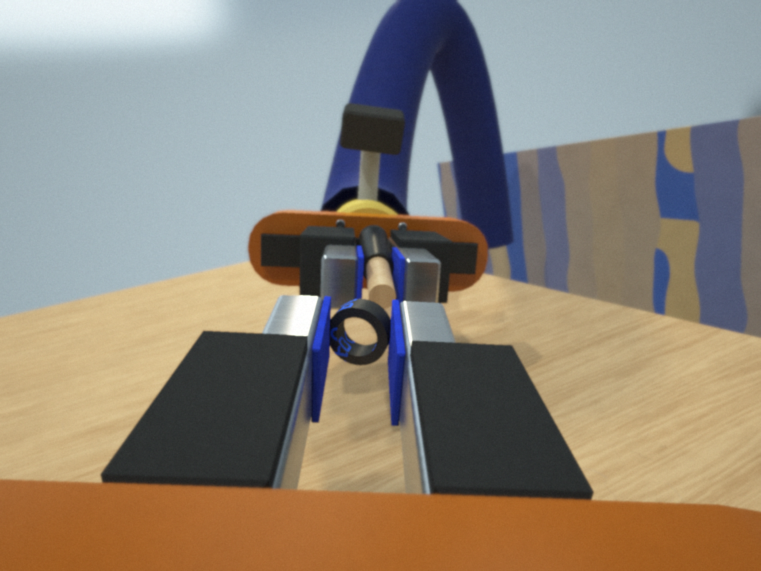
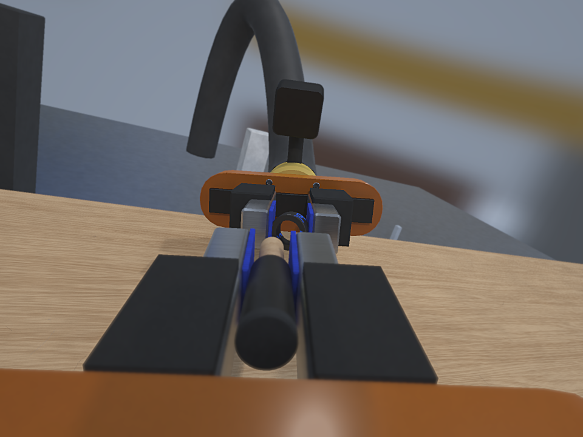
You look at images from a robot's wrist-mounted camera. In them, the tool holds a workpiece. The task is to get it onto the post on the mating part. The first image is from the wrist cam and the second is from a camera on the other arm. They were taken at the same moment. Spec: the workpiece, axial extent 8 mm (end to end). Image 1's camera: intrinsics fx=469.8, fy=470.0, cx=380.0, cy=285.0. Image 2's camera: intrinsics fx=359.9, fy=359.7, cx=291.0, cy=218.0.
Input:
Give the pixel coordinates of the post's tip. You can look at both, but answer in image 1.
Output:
[382, 296]

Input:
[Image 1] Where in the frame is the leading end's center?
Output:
[363, 326]

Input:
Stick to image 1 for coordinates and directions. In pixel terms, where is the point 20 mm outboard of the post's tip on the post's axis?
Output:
[386, 321]

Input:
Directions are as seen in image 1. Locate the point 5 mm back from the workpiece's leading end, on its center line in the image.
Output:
[359, 333]

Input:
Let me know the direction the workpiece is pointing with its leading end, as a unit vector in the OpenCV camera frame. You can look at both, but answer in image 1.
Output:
[0.24, -0.33, 0.91]

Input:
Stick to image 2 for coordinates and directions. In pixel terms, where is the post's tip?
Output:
[272, 248]

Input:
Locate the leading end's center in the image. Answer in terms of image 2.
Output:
[287, 232]

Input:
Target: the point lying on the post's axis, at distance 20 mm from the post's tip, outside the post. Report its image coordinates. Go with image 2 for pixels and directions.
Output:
[272, 236]

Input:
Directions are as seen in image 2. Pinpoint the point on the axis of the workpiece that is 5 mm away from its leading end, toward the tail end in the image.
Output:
[290, 230]

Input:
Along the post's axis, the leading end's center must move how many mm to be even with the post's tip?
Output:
25.5 mm

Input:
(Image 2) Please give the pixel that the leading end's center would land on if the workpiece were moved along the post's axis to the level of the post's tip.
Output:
[289, 247]

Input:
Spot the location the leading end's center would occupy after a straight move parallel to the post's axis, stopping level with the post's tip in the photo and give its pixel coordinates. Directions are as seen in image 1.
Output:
[361, 294]

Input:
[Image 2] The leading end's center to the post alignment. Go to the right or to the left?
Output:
left

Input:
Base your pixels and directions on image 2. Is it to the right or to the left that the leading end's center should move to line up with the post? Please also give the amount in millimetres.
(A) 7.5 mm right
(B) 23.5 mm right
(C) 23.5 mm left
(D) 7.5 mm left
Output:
D

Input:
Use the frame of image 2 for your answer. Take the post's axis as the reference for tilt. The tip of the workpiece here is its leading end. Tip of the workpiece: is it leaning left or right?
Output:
Left.

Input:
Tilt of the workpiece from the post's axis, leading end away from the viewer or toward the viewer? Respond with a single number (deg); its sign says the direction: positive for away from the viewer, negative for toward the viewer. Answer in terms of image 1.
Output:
4

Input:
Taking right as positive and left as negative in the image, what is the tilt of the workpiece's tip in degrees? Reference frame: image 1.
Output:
17°

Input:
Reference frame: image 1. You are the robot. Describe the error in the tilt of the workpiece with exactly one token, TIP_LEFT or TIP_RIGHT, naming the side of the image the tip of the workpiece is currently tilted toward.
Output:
TIP_RIGHT
